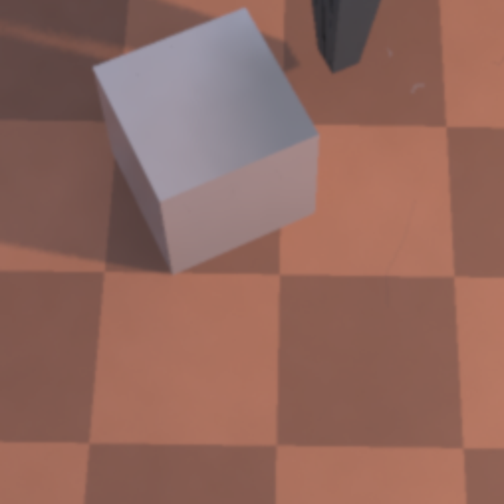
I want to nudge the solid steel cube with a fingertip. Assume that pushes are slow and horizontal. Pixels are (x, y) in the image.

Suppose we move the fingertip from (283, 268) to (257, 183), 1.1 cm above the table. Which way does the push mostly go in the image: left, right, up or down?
up

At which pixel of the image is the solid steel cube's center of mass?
(208, 143)

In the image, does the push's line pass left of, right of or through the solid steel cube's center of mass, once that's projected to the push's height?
Right of it

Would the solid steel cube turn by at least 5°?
Yes
